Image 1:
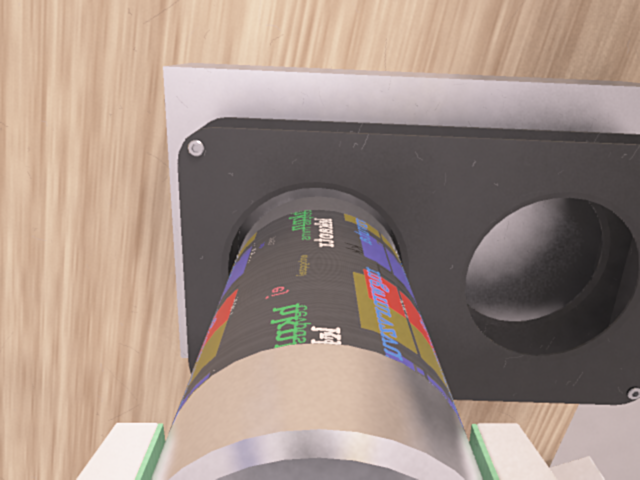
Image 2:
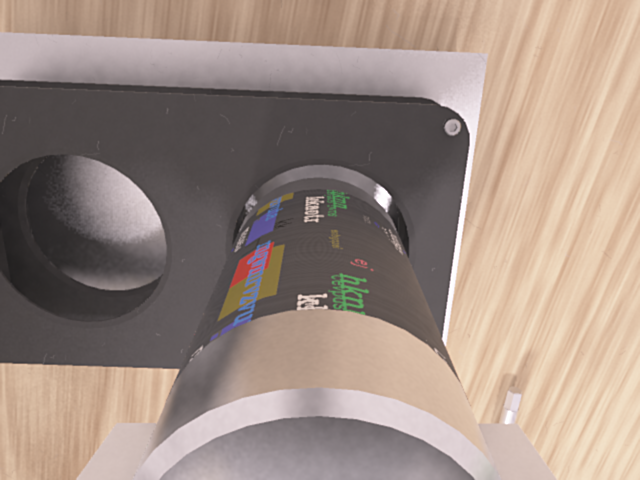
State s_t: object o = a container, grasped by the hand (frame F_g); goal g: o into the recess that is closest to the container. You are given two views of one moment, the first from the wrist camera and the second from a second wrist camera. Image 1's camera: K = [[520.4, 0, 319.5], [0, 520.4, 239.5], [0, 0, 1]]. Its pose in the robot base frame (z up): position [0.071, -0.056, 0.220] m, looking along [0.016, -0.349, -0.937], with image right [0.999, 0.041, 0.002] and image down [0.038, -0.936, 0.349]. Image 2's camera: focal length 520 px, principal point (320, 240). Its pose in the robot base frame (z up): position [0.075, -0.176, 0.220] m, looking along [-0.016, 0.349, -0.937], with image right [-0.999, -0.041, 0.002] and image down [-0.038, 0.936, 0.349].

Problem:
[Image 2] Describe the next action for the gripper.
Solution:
It's lined up and straight, so guide it straight in.
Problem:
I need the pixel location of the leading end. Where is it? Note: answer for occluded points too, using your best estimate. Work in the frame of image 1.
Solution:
(318, 272)
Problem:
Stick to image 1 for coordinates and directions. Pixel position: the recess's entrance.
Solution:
(315, 273)
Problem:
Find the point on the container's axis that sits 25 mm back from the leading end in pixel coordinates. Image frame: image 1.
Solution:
(317, 313)
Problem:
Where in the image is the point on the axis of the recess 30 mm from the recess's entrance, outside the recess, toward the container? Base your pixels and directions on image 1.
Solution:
(314, 324)
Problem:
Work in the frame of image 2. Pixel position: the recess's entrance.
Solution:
(320, 253)
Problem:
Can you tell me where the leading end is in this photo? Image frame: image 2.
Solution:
(318, 255)
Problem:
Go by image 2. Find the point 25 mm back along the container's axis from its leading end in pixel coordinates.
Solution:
(317, 293)
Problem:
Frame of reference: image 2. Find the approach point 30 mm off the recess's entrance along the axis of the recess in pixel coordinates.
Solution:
(321, 300)
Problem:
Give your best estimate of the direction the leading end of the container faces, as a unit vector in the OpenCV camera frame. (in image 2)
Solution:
[0.00, -0.35, 0.94]
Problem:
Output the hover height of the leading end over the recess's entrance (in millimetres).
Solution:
0.2
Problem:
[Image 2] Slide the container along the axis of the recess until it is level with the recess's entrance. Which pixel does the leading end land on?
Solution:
(318, 255)
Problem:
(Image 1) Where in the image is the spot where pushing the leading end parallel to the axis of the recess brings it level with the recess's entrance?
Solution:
(318, 271)
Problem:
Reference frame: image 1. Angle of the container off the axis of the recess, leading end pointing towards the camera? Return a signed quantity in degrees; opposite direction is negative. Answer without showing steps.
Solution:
0
